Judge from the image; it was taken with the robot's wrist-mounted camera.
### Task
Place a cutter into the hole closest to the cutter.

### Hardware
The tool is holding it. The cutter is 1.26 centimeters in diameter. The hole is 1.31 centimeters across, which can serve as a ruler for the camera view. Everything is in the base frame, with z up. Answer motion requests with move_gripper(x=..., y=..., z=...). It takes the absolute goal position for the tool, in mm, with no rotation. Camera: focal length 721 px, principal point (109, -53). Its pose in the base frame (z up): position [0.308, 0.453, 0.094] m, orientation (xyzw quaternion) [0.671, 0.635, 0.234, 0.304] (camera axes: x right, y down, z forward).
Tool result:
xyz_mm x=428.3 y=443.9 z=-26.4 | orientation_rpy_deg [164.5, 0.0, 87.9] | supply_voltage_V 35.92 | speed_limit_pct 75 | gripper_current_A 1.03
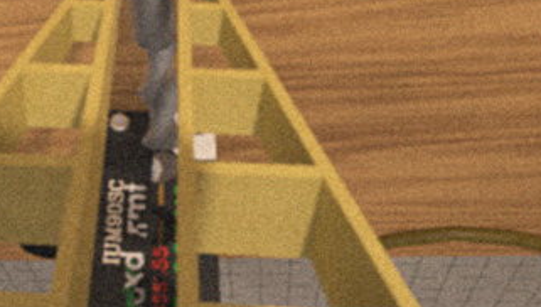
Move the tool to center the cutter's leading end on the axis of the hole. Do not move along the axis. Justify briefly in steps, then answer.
Now at x=428.3 y=443.9 z=-26.4
Move by x=0.0 y=-0.4 z=4.3
x: 428.3 + 0.0 = 428.3
y: 443.9 - 0.4 = 443.5
z: -26.4 + 4.3 = -22.1
=> move_gripper(x=428.3, y=443.5, z=-22.1)
